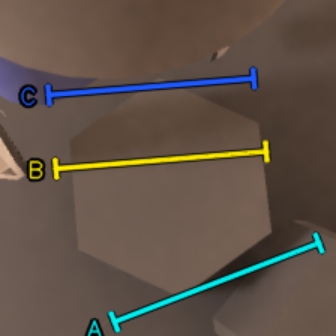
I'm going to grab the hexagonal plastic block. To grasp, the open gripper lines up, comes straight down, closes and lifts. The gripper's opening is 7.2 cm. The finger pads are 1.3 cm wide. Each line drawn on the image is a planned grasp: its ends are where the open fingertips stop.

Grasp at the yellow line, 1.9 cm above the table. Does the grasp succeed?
Yes
